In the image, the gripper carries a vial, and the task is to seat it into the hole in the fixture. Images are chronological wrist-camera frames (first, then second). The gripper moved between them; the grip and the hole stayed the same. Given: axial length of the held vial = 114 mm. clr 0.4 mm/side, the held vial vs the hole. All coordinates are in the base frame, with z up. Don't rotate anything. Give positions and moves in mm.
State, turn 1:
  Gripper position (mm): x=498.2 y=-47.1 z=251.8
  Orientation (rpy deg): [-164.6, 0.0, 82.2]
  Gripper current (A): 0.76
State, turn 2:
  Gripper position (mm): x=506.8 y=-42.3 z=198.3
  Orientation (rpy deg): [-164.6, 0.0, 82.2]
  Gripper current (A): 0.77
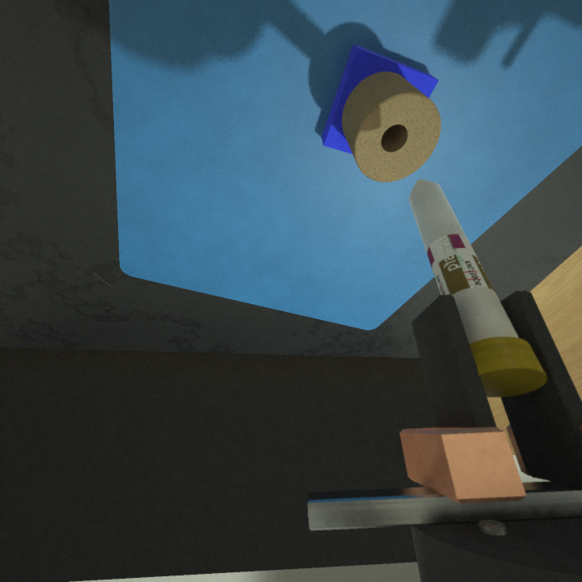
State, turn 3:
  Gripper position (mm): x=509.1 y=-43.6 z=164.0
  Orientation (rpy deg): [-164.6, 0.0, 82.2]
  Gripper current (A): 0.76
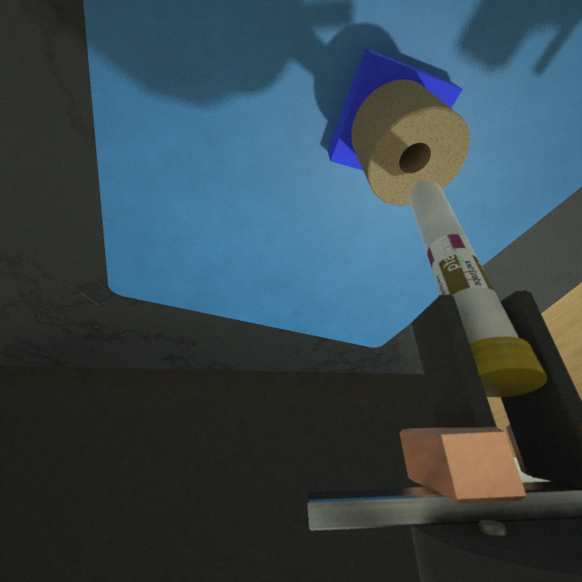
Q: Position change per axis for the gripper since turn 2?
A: x=2.3 y=-1.3 z=-34.3
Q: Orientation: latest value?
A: [-164.6, 0.0, 82.2]
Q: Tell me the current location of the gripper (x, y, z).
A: x=509.1 y=-43.6 z=164.0
